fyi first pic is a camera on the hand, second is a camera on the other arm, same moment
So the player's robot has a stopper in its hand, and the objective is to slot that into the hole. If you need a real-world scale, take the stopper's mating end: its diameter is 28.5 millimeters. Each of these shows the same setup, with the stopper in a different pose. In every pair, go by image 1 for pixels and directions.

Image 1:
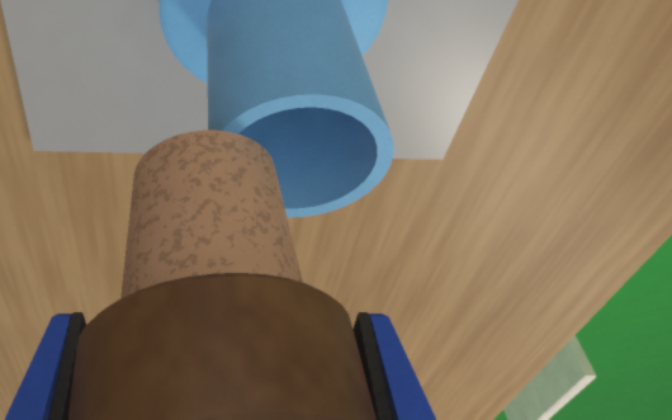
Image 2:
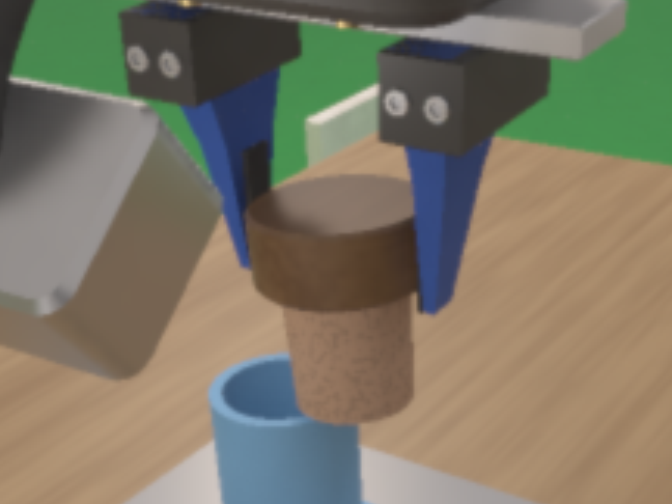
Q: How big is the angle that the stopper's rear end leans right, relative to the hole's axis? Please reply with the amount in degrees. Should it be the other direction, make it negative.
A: +3
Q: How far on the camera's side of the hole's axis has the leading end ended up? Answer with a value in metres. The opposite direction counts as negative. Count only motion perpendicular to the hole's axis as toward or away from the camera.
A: -0.0012
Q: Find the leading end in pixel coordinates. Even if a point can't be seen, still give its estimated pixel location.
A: (204, 178)

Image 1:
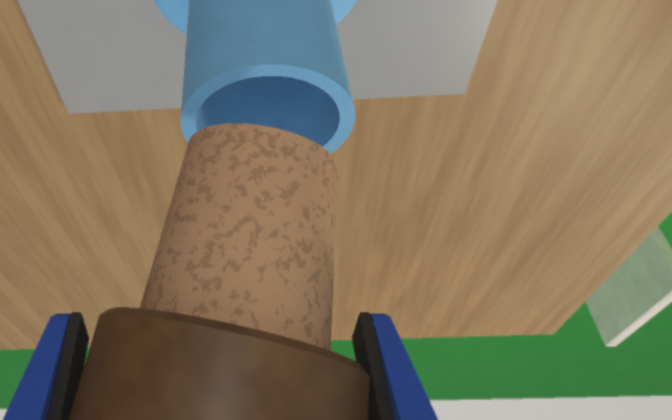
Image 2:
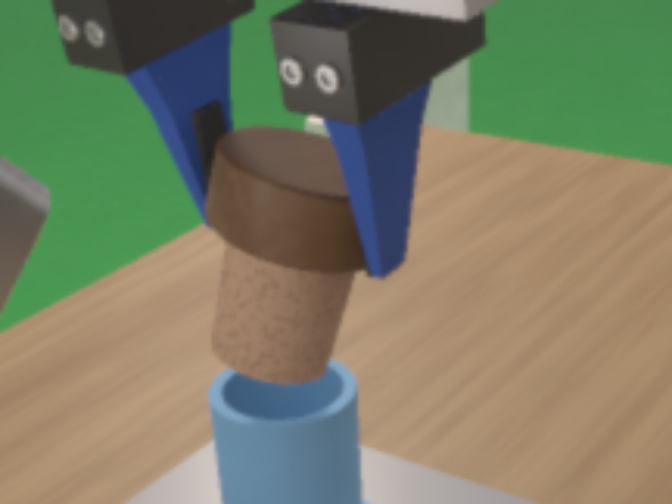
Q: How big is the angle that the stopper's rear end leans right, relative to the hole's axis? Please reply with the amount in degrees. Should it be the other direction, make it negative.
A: -12
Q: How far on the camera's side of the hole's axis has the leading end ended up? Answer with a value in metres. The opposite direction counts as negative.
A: +0.0055
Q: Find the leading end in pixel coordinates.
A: (261, 159)

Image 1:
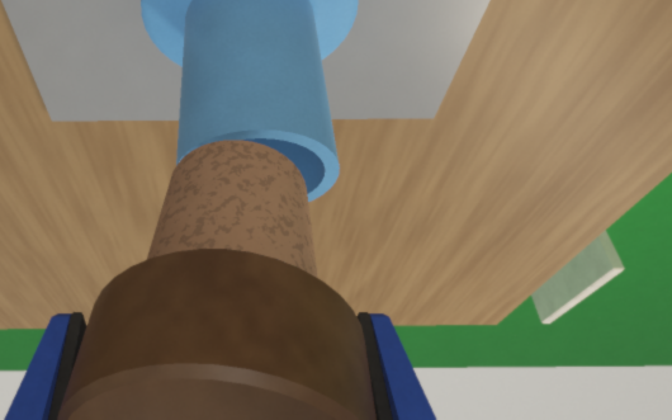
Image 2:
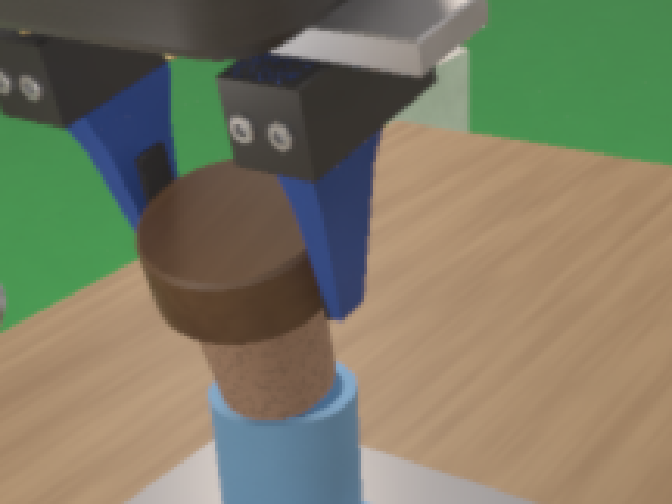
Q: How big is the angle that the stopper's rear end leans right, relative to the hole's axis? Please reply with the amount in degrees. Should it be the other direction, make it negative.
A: -4
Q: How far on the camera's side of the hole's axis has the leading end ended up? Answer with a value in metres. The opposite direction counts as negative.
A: +0.0070
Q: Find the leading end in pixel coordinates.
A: (237, 194)

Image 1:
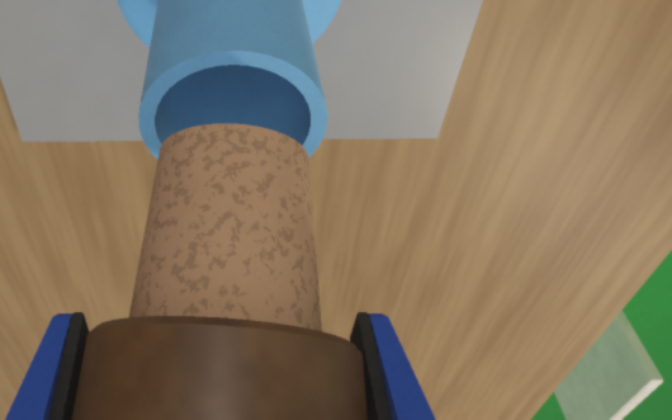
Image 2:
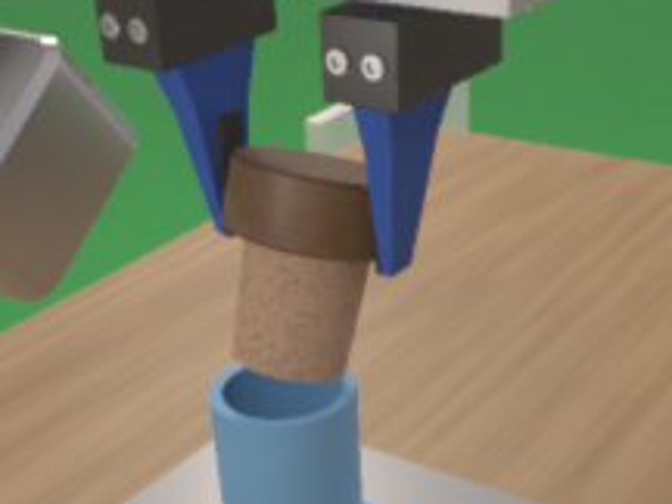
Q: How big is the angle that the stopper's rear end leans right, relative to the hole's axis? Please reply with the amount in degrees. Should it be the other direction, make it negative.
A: -4
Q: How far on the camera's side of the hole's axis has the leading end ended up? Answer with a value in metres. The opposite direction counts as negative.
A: -0.0032
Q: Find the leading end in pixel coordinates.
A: (233, 158)

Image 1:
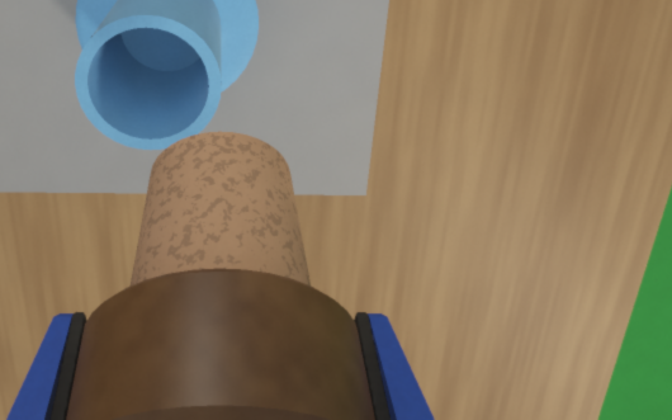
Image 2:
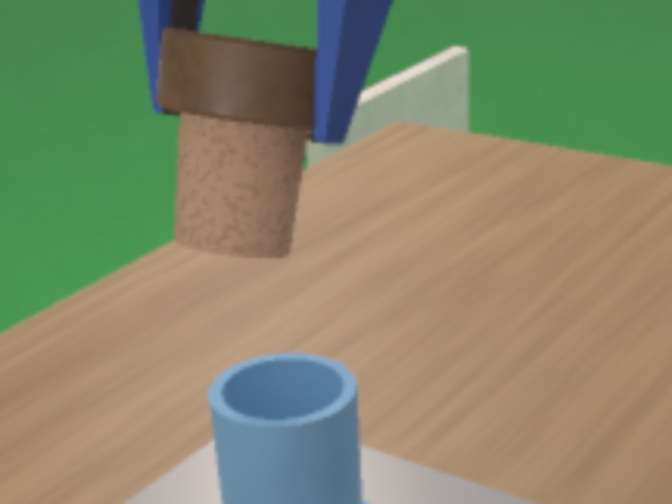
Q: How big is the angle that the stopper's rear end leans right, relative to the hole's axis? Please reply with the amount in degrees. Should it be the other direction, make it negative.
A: +3
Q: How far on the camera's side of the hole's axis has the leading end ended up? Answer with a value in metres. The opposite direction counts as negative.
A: -0.0044
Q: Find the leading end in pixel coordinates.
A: (220, 180)

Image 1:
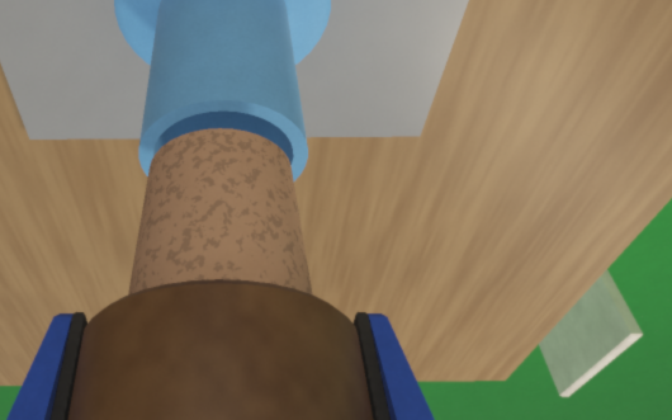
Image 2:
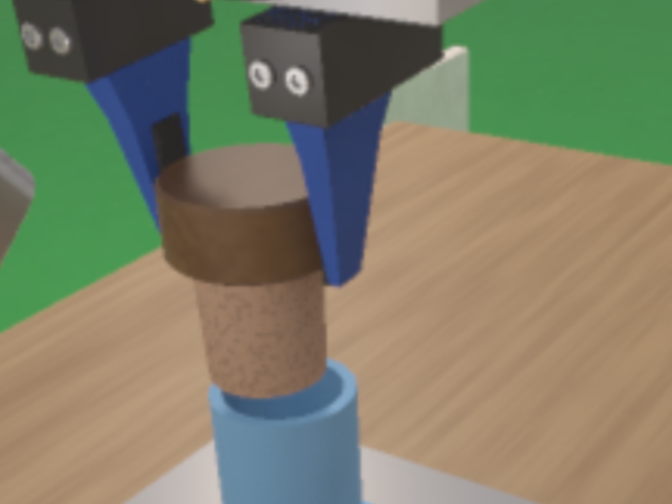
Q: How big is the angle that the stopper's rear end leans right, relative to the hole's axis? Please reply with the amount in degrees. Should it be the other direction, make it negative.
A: 0
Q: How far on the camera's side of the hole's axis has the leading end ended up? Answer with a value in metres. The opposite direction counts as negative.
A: +0.0053
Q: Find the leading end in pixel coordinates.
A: (220, 174)
